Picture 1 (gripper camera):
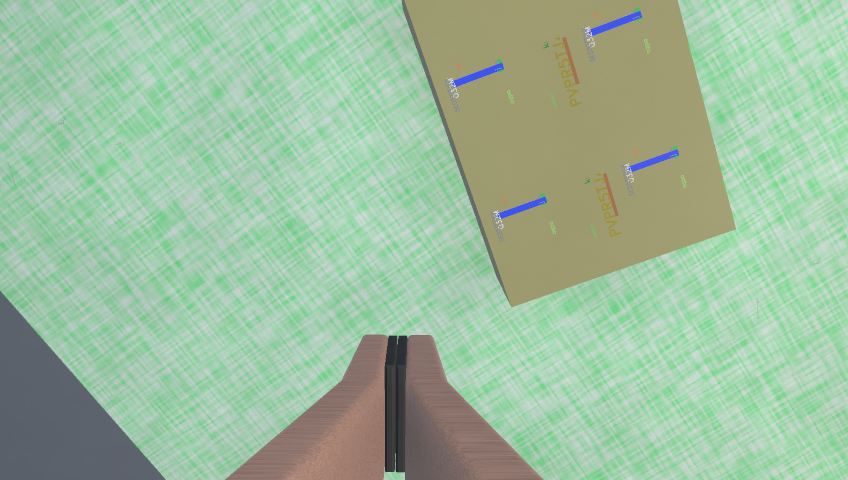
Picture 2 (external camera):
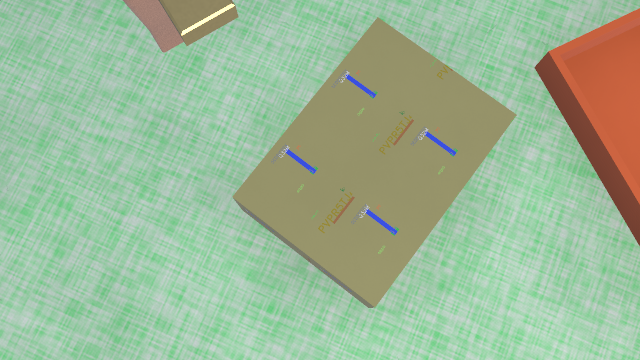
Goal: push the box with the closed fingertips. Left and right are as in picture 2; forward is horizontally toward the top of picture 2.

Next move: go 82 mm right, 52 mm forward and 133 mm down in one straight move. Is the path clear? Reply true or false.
false
